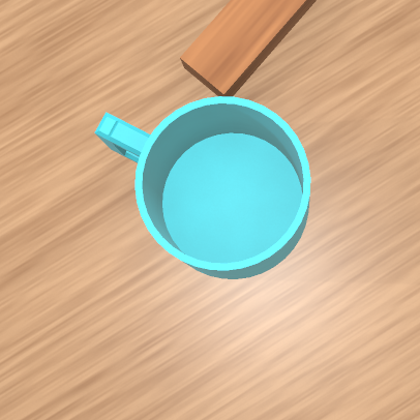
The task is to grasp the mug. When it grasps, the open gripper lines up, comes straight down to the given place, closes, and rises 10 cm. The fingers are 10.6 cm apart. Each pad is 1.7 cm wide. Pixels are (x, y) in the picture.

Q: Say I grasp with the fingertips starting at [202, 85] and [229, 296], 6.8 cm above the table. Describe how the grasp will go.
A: It's held firmly, and lifts cleanly.
